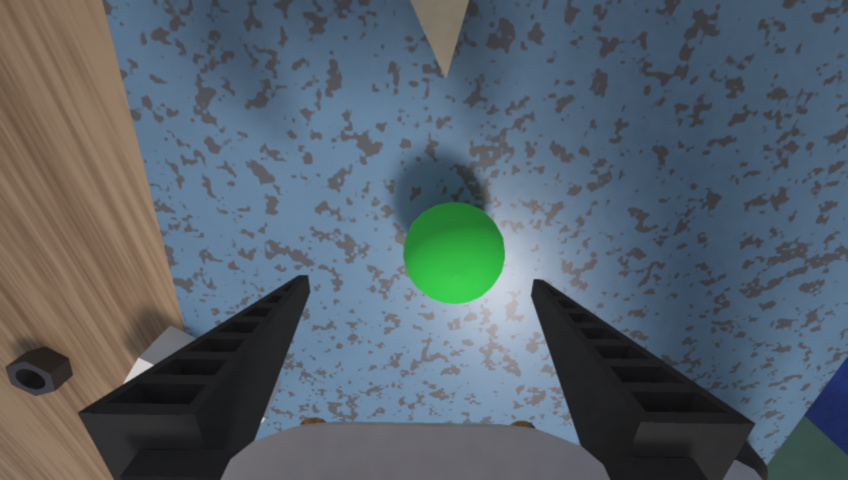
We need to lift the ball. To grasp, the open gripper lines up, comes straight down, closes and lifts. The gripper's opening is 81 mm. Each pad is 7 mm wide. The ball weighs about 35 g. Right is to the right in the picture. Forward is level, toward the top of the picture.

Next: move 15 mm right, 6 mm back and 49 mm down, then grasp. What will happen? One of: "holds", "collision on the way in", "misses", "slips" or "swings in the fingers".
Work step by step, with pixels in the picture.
Open fingertips: (370, 240) and (535, 243)
Their height above the table: 19 mm
Way in: clear.
The fingers overlap it by 30 mm from their tips.
Width at the pads: 48 mm
Once gripped, the pads press on it head-on.
Weight: about 35 g
Center of mass: (453, 252), 3 mm horizontally from the middle of where it's gripped
The pads can hold that.
Answer: holds

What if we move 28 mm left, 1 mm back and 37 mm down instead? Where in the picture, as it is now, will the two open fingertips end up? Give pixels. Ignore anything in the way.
(272, 241) and (450, 245)

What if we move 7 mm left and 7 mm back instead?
(293, 299) and (511, 303)

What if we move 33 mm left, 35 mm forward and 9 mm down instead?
(206, 182) and (441, 187)

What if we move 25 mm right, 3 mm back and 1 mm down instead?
(378, 288) and (597, 292)

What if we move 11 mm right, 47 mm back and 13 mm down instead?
(356, 357) and (535, 360)

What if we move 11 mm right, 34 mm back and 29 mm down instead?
(359, 312) and (529, 315)

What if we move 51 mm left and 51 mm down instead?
(233, 227) and (399, 230)

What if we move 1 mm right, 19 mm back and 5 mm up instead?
(315, 334) and (532, 338)
